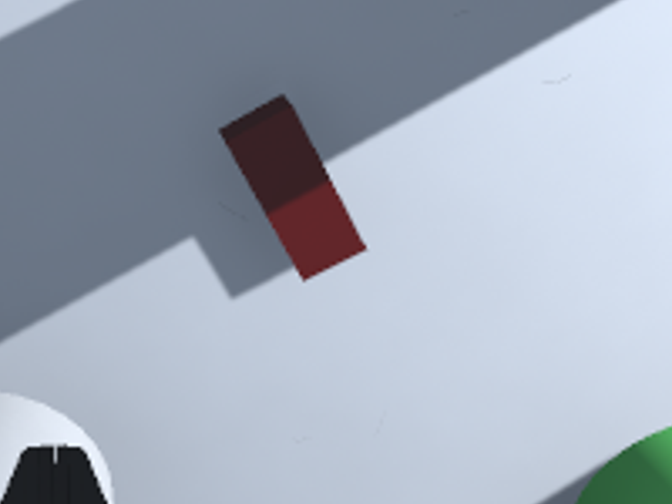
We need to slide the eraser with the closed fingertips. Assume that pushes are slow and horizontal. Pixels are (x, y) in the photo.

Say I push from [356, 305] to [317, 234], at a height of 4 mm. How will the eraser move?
It slides along with almost no turn.
